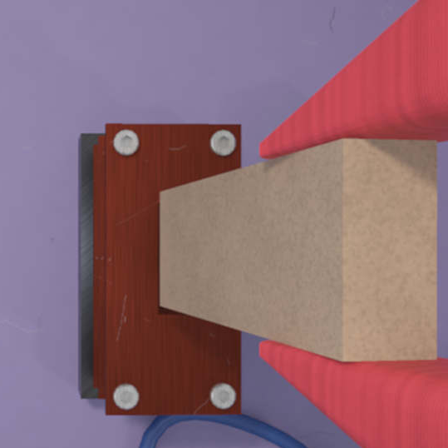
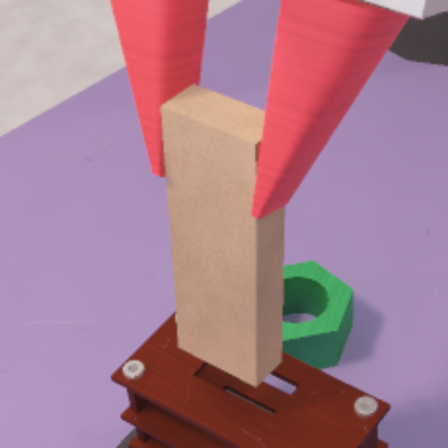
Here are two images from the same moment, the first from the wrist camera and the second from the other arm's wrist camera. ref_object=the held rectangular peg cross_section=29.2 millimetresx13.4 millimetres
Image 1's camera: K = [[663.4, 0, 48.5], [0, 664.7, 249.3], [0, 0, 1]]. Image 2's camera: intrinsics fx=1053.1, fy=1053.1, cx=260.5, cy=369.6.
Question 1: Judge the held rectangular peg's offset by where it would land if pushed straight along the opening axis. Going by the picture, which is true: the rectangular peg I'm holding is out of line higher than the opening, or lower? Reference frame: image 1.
higher
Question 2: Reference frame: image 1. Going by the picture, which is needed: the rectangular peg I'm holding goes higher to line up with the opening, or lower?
lower
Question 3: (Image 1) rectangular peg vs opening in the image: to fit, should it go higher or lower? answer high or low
low
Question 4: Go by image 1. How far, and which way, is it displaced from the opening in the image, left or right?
3.0 mm left
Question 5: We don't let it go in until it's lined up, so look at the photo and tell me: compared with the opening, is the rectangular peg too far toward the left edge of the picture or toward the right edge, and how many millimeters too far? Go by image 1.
Toward the left edge, 3.0 mm
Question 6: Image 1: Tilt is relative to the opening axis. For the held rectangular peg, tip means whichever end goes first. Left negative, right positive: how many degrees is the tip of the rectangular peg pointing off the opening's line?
-5.5°
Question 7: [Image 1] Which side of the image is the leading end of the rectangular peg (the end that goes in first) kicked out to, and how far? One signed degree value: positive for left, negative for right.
5.5°
